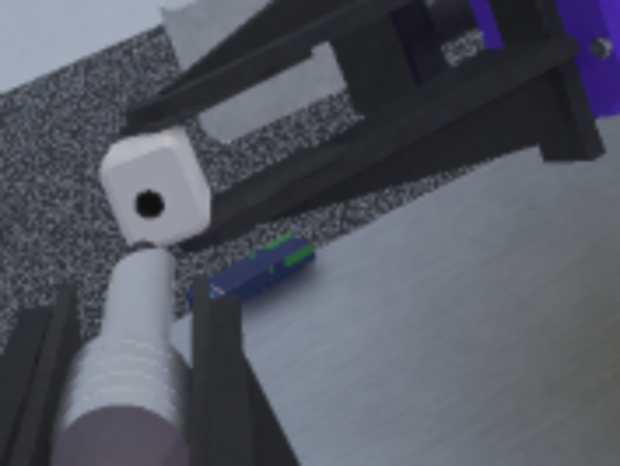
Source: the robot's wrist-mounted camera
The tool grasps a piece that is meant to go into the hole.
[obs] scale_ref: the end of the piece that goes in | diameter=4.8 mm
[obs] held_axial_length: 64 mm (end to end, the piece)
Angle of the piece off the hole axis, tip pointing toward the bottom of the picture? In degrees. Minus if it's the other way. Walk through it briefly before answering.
Tip at (143, 254)
50 mm back along its center line: (128, 400)
If it were straight, that would be at (111, 390)
The difference has a component of 9.9 px toward the bottom of the picture
At about 8.82 px/mm, that's 9.9 / 8.82 = 1.1 mm
Its back end leans asin(1.1 / 50) = 1° that way, so its tip points toward the top of the picture
=> -1
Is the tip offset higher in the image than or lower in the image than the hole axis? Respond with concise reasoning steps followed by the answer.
Tip at (143, 254), hole at (149, 204)
Gap along the axis ≈ 27.8 mm
Pushed straight in, it lands at (153, 210)
Its miss has a component of 5.4 px toward the bottom of the picture
Scale that way ≈ 5.39 px/mm
Offset = 5.4 / 5.39 = 1.0 mm
=> lower
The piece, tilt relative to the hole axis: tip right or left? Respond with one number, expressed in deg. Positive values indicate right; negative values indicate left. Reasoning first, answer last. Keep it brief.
Tip at (143, 254)
50 mm back along its center line: (128, 400)
If it were straight, that would be at (111, 390)
The difference has a component of 17.0 px right
At about 9.39 px/mm, that's 17.0 / 9.39 = 1.8 mm
Its back end leans asin(1.8 / 50) = 2° that way, so its tip points left
=> -2
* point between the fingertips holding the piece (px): (139, 337)
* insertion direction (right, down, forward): [0.02, -0.19, 0.98]
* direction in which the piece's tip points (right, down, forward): [-0.01, -0.21, 0.98]
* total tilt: 2°
